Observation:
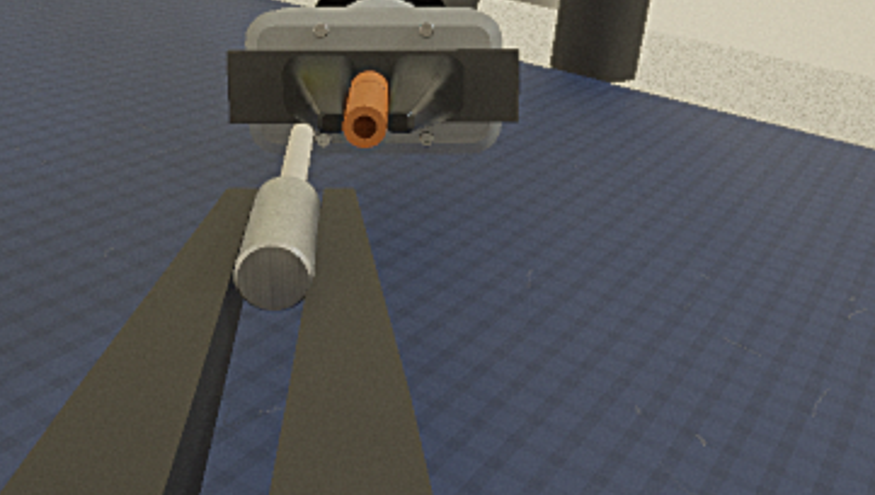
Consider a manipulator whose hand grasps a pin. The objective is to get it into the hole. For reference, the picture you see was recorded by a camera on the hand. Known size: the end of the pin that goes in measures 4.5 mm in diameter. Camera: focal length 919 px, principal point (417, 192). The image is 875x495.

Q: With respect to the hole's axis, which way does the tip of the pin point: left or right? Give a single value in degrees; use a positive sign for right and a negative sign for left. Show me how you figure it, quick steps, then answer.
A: Tip at (302, 133)
50 mm back along its center line: (282, 230)
If it were straight, that would be at (269, 226)
The difference has a component of 13.5 px right
At about 6.6 px/mm, that's 13.5 / 6.6 = 2.0 mm
Its back end leans asin(2.0 / 50) = 2° that way, so its tip points left
Answer: -2
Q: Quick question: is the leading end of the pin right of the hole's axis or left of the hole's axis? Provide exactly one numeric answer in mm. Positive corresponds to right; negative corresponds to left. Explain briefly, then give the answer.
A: Tip at (302, 133), hole at (364, 127)
Gap along the axis ≈ 28.8 mm
Pushed straight in, it lands at (314, 99)
Its miss has a component of 55.4 px left
Scale that way ≈ 4.29 px/mm
Offset = 55.4 / 4.29 = 12.9 mm
Answer: -12.9
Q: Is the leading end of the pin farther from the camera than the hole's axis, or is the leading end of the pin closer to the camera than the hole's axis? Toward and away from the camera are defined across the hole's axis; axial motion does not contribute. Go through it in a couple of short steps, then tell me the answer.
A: Tip at (302, 133), hole at (364, 127)
Gap along the axis ≈ 28.8 mm
Pushed straight in, it lands at (314, 99)
Its miss has a component of 15.7 px closer to the camera
Scale that way ≈ 4.12 px/mm
Offset = 15.7 / 4.12 = 3.8 mm
Answer: Closer
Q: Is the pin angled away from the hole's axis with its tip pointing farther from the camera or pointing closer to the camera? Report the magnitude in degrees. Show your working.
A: If it were straight, the pin would be seen about 17° from end-on
It's seen about 18° from end-on
Its back end leans 18 - 17 = 1° farther from the camera, so its tip points closer to the camera
Answer: 1 degree closer
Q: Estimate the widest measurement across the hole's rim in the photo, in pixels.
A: 25
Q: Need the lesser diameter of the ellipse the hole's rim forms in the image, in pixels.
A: 23
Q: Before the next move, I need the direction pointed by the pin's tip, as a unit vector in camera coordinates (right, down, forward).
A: [-0.06, -0.35, 0.93]
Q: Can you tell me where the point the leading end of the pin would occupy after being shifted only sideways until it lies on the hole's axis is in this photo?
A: (359, 165)
